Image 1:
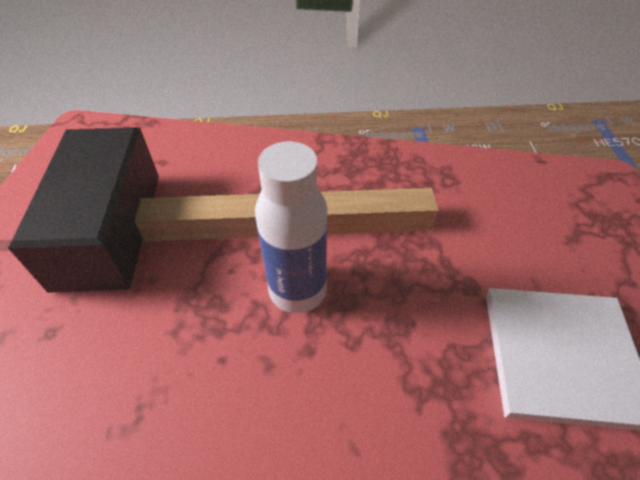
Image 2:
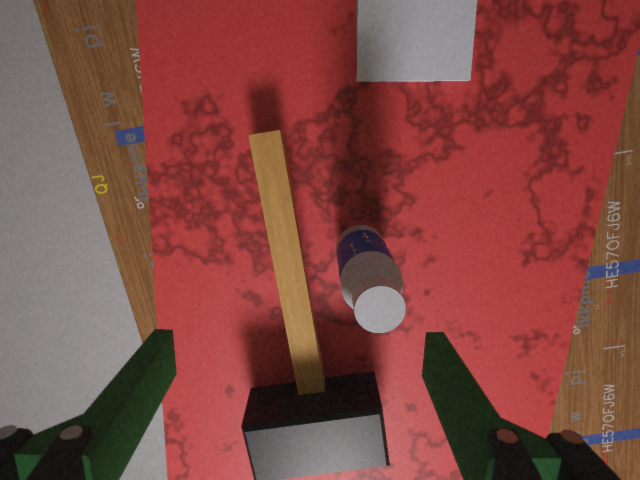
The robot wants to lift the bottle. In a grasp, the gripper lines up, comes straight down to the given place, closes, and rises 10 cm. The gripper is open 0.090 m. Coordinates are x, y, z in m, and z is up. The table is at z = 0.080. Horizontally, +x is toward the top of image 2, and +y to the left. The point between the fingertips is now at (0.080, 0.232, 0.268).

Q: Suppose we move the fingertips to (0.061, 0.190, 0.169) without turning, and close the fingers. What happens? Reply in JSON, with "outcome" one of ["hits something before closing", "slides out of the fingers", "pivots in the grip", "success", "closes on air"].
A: {"outcome": "success"}
